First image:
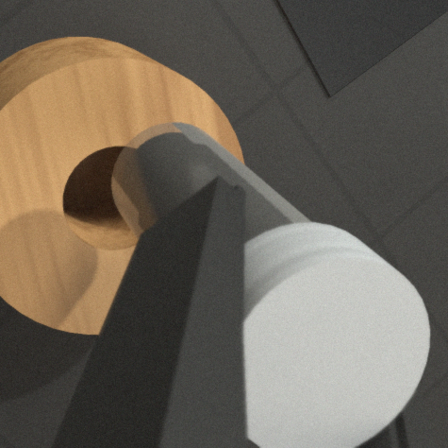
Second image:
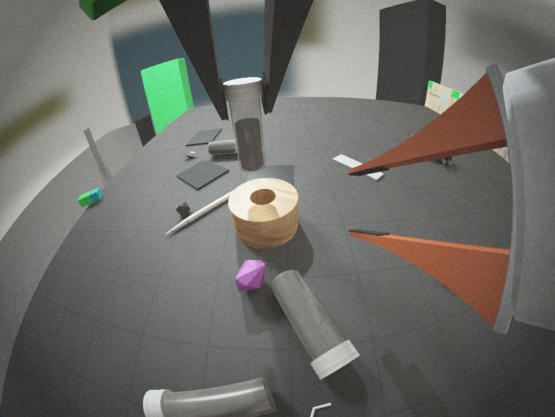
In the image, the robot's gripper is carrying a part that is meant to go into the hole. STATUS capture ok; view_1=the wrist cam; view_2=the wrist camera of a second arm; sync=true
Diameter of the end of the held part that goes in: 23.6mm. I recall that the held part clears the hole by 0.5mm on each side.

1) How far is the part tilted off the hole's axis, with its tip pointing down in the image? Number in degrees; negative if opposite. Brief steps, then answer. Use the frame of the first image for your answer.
Tip at (169, 178)
50 mm back along its center line: (258, 279)
If it were straight, that would be at (267, 266)
The difference has a component of 11.3 px down in the image
At about 6.13 px/mm, that's 11.3 / 6.13 = 1.8 mm
Its rear end leans asin(1.8 / 50) = 2° that way, so its tip points up in the image
Final answer: -2

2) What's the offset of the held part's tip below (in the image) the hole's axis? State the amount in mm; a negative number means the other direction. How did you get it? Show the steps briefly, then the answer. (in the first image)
Tip at (169, 178), hole at (116, 199)
Gap along the axis ≈ 26.8 mm
Pushed straight in, it lands at (133, 147)
Its miss has a component of 49.8 px up in the image
Scale that way ≈ 4.29 px/mm
Offset = 49.8 / 4.29 = 11.6 mm
Final answer: -11.6
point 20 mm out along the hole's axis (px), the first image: (141, 226)
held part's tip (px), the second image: (252, 166)
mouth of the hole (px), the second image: (262, 196)
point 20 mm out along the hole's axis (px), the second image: (260, 178)
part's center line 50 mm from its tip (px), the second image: (245, 113)
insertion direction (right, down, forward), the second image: [0.06, 0.76, 0.65]
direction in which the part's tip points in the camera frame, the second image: [0.05, 0.73, 0.69]
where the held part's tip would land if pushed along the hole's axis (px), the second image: (256, 190)
